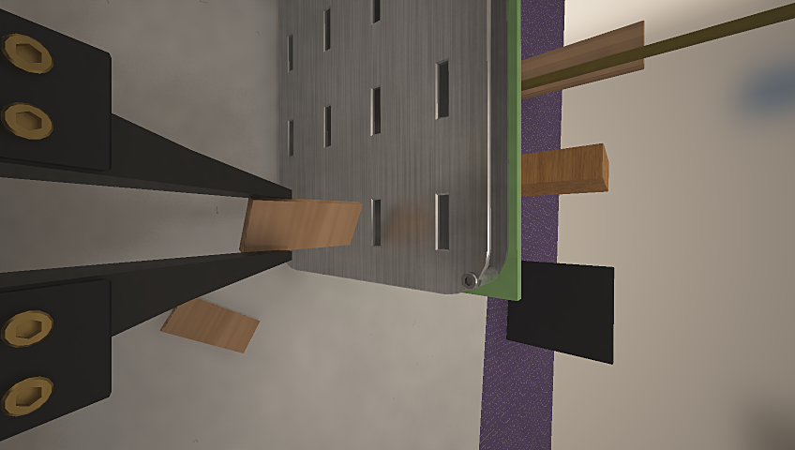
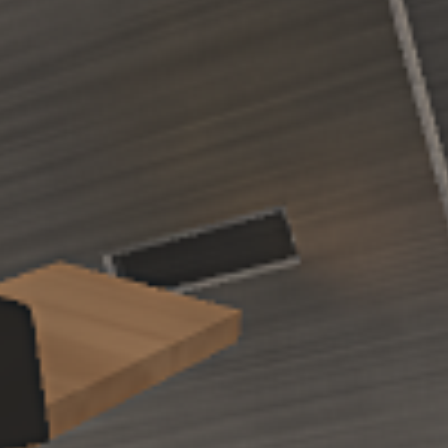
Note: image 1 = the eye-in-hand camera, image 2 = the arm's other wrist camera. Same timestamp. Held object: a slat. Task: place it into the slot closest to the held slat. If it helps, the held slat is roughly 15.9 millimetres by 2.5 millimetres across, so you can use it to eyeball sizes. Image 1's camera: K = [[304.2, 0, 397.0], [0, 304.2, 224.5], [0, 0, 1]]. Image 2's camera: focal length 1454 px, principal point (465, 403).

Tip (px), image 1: (354, 223)
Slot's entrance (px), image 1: (375, 222)
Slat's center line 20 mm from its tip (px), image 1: (304, 224)
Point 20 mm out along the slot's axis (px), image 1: (333, 222)
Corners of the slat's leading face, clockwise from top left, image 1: (358, 201), (363, 204), (350, 244), (346, 241)
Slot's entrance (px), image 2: (198, 258)
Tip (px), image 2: (149, 300)
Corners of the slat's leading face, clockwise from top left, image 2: (62, 261), (242, 310), (239, 340), (60, 290)
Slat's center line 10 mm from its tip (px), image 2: (76, 331)
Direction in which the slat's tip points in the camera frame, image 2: [0.32, -0.28, 0.90]
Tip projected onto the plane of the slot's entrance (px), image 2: (209, 279)
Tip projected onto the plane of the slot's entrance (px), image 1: (372, 223)
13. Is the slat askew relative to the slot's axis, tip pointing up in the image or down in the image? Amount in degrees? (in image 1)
1° up
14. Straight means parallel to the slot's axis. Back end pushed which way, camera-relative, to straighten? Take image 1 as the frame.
Toward the camera.
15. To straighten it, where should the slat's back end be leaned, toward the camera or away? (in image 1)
It should be leaned toward the camera.
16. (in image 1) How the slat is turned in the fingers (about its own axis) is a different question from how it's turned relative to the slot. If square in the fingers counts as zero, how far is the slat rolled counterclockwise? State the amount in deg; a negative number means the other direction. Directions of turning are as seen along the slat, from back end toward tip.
-26
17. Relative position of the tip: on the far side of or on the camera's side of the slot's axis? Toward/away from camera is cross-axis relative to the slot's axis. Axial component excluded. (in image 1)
Far side
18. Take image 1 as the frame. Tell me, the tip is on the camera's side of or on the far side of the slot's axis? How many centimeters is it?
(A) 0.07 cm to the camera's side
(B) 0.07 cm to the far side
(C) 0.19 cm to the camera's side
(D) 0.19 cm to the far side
D
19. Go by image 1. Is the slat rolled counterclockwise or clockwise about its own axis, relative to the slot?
Clockwise
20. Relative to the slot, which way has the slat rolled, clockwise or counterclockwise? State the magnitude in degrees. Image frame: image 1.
26° clockwise
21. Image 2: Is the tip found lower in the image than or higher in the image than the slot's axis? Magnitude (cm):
0.19 cm lower
